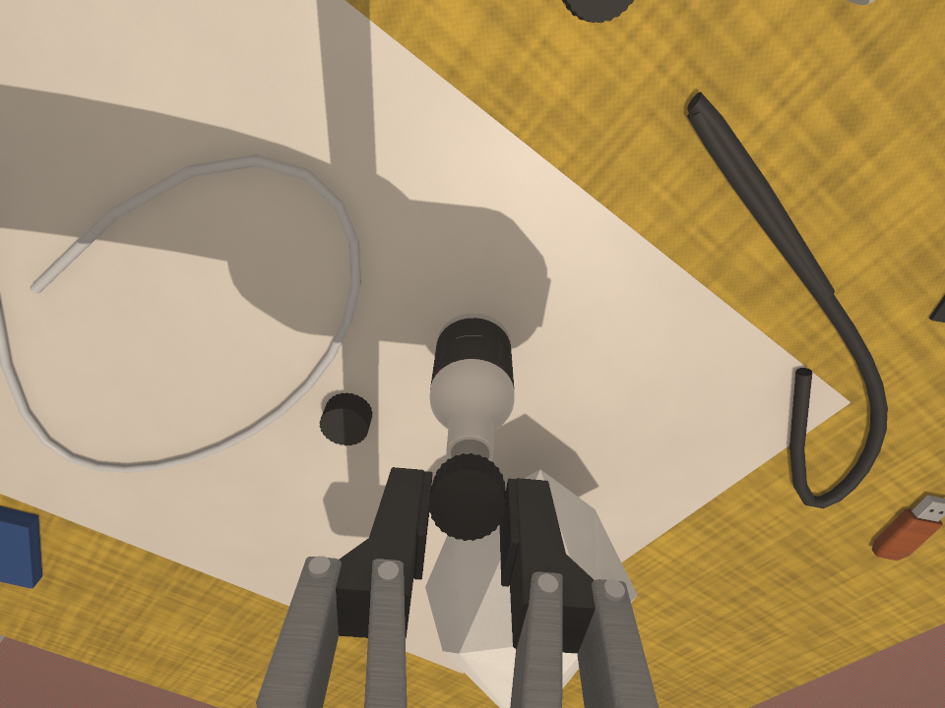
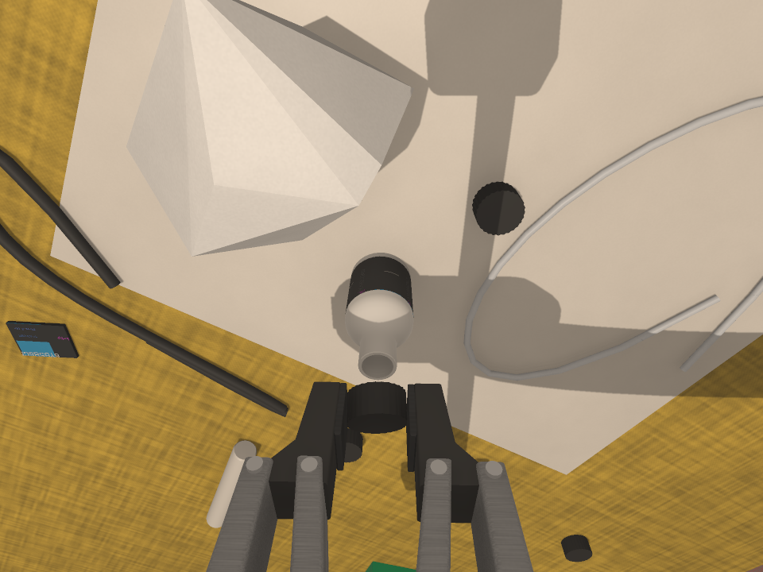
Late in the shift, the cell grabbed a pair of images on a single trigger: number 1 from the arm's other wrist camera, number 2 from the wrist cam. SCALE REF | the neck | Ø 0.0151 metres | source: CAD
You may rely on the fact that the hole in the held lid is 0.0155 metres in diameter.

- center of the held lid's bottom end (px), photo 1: [468, 487]
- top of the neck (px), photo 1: [470, 454]
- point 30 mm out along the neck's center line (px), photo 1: [467, 532]
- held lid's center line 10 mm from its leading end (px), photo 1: [467, 503]
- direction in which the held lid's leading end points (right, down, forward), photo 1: [0.03, -0.21, 0.98]
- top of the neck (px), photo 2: [377, 366]
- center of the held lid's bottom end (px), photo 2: [376, 393]
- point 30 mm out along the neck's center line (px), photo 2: [375, 430]
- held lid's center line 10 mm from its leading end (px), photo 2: [377, 420]
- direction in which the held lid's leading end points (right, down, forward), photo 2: [-0.03, -0.81, 0.59]
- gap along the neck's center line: 14 mm
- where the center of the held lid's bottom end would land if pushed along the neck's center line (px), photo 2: [377, 366]
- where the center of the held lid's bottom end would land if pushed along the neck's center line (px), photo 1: [470, 453]
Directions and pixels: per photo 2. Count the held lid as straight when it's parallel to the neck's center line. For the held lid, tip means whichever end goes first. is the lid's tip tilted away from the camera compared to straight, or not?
no
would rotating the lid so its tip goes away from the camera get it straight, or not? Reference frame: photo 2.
yes
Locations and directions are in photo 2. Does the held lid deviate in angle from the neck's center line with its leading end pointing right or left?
left
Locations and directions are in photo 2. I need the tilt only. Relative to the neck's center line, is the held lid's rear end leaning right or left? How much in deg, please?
right, 4 degrees
